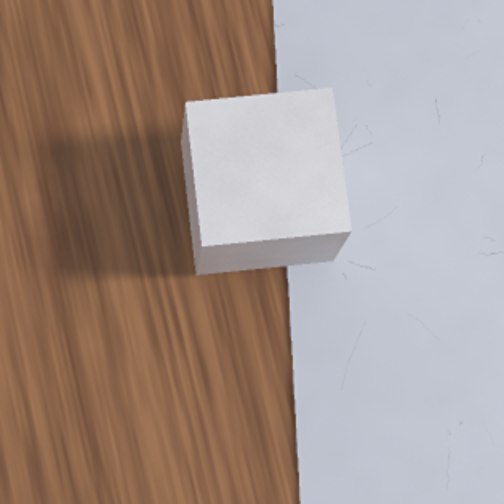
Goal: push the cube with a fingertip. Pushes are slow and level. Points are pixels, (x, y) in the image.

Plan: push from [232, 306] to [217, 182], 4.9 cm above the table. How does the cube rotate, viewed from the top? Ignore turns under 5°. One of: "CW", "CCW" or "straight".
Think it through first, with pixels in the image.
In the image, it goes mostly up.
The center of mass is at [262, 184]. Projected to the push's height, it's at [266, 170].
The push's line passes left of the center of mass.
Pushing up, left of the center of mass, turns it clockwise.
Answer: CW
